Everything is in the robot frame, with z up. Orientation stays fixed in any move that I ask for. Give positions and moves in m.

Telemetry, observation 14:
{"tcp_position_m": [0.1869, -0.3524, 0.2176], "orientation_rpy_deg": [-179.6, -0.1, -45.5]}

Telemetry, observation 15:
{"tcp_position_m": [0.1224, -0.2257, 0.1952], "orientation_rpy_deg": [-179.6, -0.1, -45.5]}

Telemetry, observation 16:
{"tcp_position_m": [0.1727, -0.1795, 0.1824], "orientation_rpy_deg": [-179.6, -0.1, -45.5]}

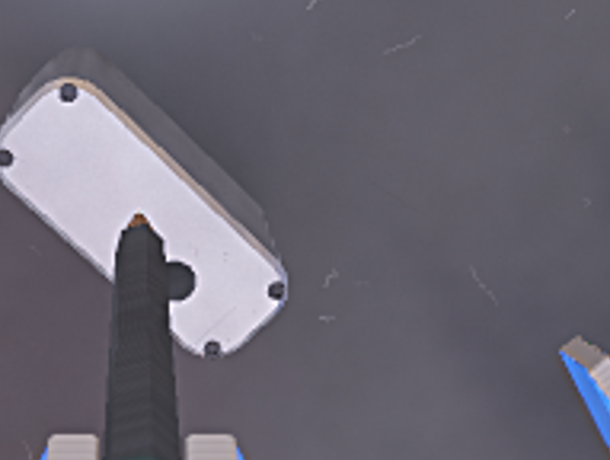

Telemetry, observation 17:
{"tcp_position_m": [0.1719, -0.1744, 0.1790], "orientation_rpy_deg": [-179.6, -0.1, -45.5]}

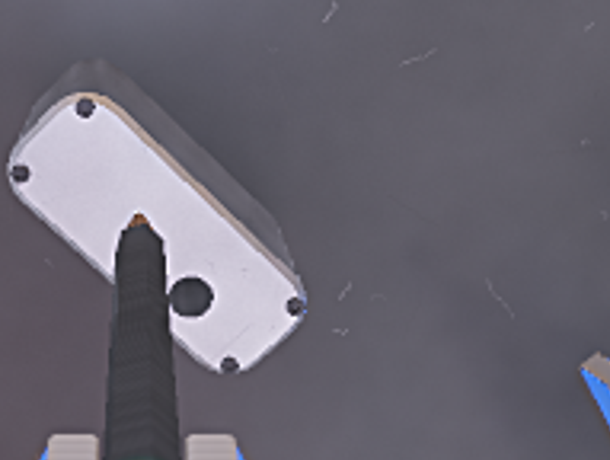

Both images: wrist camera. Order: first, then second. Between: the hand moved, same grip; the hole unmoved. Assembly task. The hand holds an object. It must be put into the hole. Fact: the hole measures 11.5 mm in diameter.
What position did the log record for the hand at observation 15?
[0.1224, -0.2257, 0.1952]

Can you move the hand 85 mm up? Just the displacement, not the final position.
[0.0000, 0.0000, 0.0850]

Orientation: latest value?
[-179.6, -0.1, -45.5]
